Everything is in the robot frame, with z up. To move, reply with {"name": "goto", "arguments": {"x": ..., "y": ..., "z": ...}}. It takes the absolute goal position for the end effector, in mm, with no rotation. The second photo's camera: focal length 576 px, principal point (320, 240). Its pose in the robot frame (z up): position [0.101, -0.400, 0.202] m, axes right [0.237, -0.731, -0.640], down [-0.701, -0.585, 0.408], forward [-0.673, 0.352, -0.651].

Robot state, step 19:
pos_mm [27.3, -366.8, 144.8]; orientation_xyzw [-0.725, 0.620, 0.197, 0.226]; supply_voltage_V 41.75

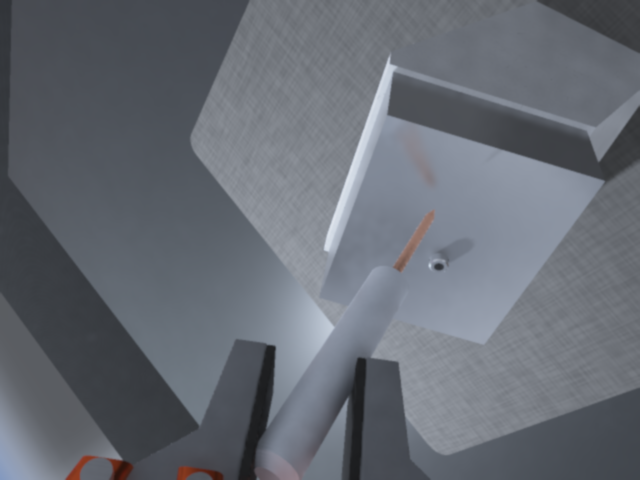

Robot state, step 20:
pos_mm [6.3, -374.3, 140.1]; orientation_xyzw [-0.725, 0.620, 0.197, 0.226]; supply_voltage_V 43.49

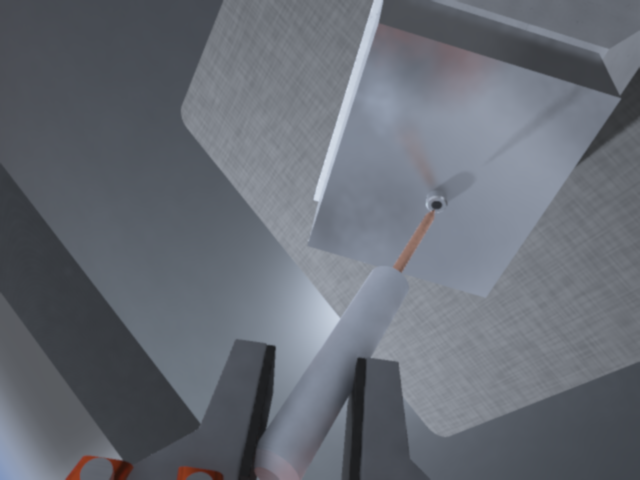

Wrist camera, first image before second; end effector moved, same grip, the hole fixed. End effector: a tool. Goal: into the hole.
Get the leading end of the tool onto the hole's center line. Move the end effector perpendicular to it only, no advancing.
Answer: {"name": "goto", "arguments": {"x": 6.5, "y": -374.8, "z": 139.8}}
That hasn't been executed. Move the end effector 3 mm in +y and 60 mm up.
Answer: {"name": "goto", "arguments": {"x": 6.3, "y": -371.3, "z": 200.1}}
